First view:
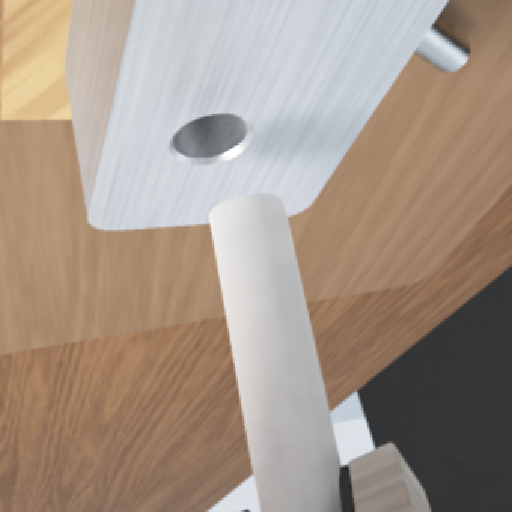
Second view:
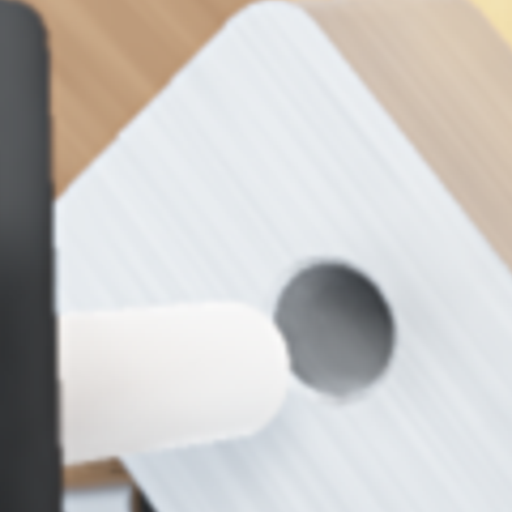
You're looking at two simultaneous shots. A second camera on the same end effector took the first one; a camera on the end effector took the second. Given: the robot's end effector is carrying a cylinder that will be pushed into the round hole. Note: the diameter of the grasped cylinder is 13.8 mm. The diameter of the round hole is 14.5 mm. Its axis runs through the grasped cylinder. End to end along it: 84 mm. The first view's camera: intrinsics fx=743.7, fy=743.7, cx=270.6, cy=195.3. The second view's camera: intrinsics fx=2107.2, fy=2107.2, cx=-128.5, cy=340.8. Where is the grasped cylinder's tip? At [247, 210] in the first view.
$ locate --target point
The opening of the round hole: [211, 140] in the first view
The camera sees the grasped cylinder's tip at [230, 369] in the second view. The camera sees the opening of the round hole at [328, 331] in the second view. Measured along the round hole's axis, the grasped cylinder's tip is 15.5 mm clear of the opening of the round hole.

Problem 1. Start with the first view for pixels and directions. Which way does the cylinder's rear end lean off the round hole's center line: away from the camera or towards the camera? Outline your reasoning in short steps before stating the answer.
Tip at [247, 210]
30 mm back along its center line: [278, 374]
If it were straight, that would be at [290, 368]
The difference has a component of 3.4 px away from the camera
At about 1.61 px/mm, that's 3.4 / 1.61 = 2.1 mm
Its rear end leans asin(2.1 / 30) = 4° that way, so its tip points towards the camera
Answer: Away

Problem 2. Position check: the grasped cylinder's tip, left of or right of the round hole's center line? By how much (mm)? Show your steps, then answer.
Tip at [247, 210], round hole at [211, 140]
Gap along the axis ≈ 15.5 mm
Pushed straight in, it lands at [227, 141]
Its miss has a component of 15.1 px right
Scale that way ≈ 5.26 px/mm
Offset = 15.1 / 5.26 = 2.9 mm
Answer: Right, 2.9 mm

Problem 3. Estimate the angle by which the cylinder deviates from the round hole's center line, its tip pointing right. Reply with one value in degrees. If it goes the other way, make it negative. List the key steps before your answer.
Tip at [247, 210]
30 mm back along its center line: [278, 374]
If it were straight, that would be at [290, 368]
The difference has a component of 12.9 px left
At about 6.1 px/mm, that's 12.9 / 6.1 = 2.1 mm
Its rear end leans asin(2.1 / 30) = 4° that way, so its tip points right
Answer: 4
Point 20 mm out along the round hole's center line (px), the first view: [236, 232]
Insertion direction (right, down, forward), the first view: [-0.25, -0.85, 0.47]
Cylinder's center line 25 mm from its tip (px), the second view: [84, 387]
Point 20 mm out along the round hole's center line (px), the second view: [230, 360]
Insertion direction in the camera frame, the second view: [0.65, -0.15, 0.75]
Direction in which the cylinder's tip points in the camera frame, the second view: [0.67, -0.06, 0.74]
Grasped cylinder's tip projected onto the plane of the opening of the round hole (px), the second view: [304, 346]
